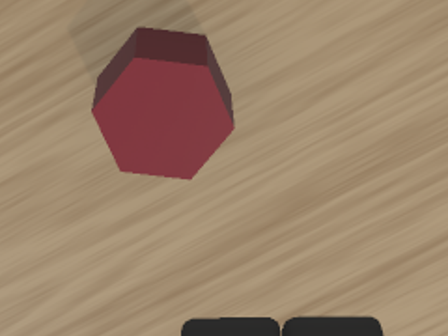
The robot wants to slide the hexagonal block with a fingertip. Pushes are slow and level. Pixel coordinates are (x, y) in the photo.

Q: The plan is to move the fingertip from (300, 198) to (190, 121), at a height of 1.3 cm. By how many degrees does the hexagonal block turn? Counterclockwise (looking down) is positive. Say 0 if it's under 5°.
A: 0
